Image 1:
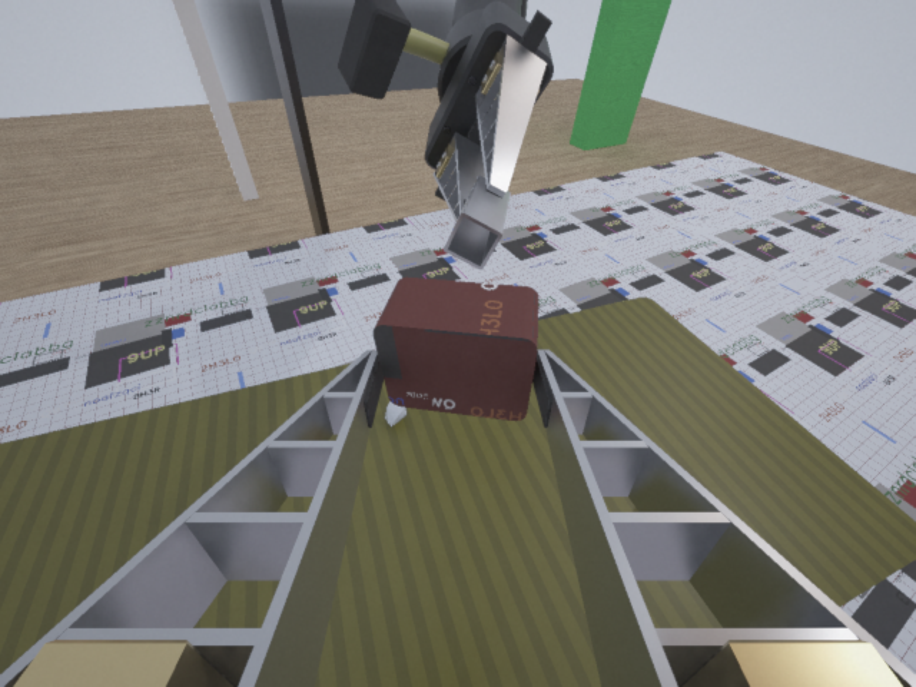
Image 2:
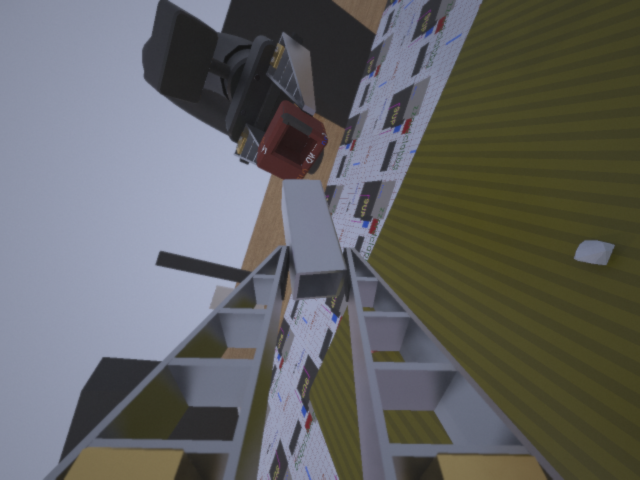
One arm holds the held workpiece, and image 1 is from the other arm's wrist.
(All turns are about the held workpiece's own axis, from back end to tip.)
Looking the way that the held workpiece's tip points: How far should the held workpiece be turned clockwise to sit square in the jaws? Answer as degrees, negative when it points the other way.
-7
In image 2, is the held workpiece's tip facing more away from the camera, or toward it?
Away
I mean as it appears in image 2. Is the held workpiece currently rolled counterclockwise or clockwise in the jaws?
Clockwise
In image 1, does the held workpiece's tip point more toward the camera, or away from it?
Toward
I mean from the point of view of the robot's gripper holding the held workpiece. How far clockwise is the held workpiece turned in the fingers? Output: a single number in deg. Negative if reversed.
7
